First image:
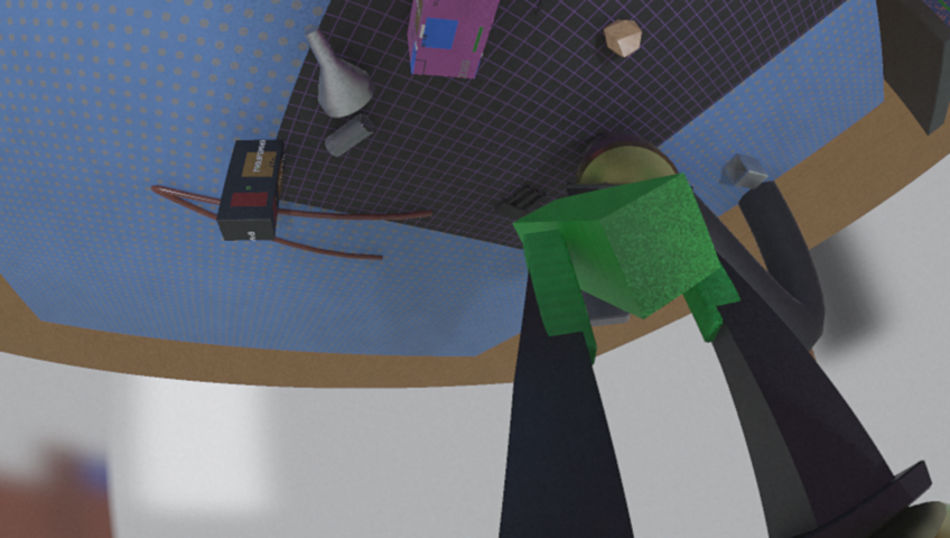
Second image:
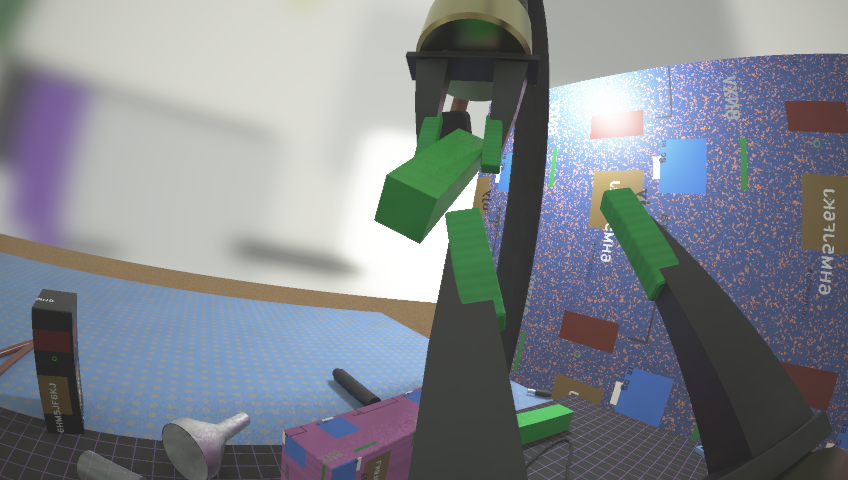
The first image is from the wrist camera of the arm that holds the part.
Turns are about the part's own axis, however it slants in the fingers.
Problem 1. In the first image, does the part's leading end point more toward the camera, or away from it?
away
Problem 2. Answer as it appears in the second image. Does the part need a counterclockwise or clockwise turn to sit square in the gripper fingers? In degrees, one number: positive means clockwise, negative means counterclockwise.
-20
